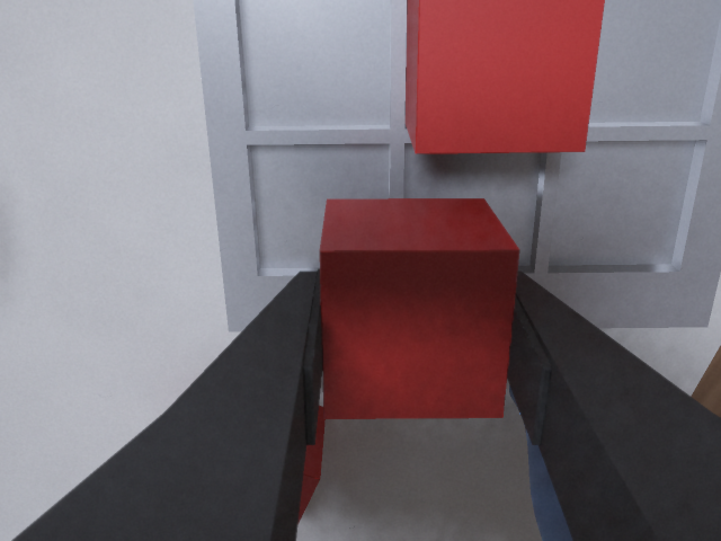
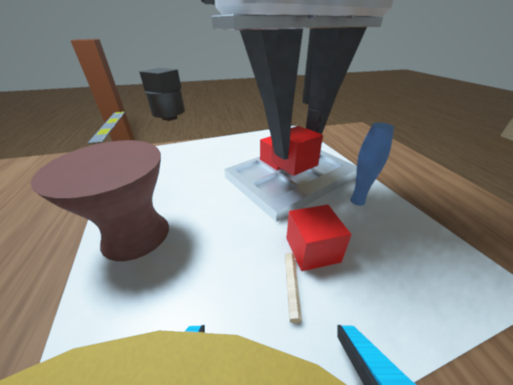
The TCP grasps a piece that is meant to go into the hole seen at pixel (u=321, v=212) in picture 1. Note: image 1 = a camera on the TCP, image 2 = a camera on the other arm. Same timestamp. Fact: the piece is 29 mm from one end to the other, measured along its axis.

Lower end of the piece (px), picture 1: [403, 271]
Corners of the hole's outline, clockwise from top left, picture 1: [246, 145], [390, 143], [389, 274], [257, 276]
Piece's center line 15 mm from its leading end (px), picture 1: [409, 303]
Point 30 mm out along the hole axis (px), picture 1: [311, 266]
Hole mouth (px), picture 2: [274, 185]
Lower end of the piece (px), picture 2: [294, 164]
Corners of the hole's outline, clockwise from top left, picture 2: [252, 183], [276, 172], [298, 186], [272, 199]
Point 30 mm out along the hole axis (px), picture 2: [276, 156]
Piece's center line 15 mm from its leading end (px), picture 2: [296, 148]
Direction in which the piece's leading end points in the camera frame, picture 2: [0.01, 0.82, 0.58]
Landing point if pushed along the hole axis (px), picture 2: [292, 181]
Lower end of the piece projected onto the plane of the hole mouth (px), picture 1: [398, 237]
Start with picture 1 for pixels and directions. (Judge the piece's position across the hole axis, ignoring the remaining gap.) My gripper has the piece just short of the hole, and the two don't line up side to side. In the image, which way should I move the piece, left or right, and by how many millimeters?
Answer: Left, 17.3 mm
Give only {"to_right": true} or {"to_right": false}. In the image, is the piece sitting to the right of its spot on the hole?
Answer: {"to_right": true}
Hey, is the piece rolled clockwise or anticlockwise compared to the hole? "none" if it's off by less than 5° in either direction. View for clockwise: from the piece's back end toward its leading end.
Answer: none
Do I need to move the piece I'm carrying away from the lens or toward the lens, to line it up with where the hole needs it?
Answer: I need to move it toward the lens.
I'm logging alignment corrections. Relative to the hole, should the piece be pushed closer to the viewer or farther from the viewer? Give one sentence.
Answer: It should be pushed closer to the viewer.
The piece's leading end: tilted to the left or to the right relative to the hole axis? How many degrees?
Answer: 0.6° left
